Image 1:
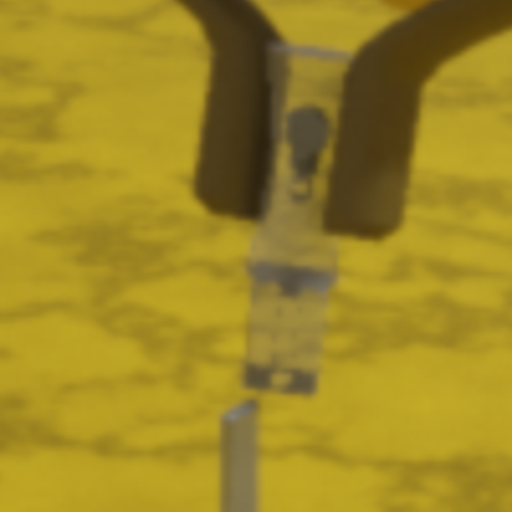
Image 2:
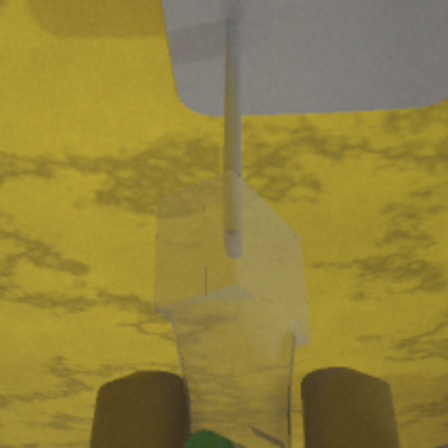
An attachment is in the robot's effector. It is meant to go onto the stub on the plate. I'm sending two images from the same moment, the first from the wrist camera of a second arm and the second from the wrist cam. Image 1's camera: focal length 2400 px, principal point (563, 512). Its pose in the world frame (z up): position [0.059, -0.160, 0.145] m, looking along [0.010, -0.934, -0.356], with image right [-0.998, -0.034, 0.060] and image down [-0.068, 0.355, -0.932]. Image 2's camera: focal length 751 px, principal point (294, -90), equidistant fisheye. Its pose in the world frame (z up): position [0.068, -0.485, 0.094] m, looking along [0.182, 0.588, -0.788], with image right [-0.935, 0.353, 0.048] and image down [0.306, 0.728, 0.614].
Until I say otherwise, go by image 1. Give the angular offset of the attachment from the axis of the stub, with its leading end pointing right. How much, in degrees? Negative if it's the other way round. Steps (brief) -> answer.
Leading end at (280, 379)
30 mm back along its center line: (308, 122)
If it were straight, that would be at (285, 124)
The difference has a component of 23.4 px right
At about 8.95 px/mm, that's 23.4 / 8.95 = 2.6 mm
Its tail end leans asin(2.6 / 30) = 5° that way, so its leading end points left
=> -5
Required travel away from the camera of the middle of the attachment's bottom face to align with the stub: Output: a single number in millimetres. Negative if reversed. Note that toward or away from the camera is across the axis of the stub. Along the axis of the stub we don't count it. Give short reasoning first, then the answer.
Image 1: leading end at (280, 379), stub at (240, 407)
Image 2: leading end at (230, 218), stub at (232, 247)
Let g be the gap along the axis, d the offset away from image 1's camera, and s the offset to the right in image 1
s ≈ 4.5 mm
In image 1 it looks 3.3 mm out along the axis: 0.95 g + 0.32 d = 3.3
In image 2 it looks -3.0 mm out along the axis: 0.9 g - 0.37 d - 0.24 s = -3.0
Solving: g = 0.9 mm, d = 7.5 mm
=> -7.5
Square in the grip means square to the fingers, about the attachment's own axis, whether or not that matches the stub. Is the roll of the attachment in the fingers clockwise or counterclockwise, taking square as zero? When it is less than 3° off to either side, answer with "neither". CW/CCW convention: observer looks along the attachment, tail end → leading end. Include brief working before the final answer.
Across its leading end, its midline runs from (243, 375) to (317, 384)
Square in the fingers, that would run from (248, 372) to (312, 387)
So it's rolled about 27° counterclockwise
=> counterclockwise
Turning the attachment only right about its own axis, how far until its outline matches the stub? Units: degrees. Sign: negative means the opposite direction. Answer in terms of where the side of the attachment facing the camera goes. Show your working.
Across its leading end, its midline runs from (243, 375) to (317, 384)
Matched to the stub, that would run from (248, 372) to (312, 387)
So it's rolled about 27° right
=> -27
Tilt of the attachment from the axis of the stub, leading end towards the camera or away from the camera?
towards
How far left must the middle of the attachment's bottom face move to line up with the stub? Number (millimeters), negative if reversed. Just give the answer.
+4.5
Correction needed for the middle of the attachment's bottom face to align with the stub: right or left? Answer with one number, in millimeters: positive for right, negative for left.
-4.5
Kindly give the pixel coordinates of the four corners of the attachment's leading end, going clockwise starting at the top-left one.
(246, 362), (318, 371), (316, 397), (240, 389)
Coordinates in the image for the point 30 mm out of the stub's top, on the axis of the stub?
(243, 146)
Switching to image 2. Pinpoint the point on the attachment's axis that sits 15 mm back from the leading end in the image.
(236, 353)
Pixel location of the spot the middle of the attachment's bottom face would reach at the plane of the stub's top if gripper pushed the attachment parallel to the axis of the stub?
(231, 209)
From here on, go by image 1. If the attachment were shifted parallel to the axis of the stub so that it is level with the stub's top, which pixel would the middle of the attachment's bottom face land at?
(280, 387)
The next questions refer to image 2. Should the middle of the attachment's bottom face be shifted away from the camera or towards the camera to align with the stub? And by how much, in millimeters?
8.6 mm away
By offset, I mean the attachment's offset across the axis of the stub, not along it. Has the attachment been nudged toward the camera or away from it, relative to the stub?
Toward it
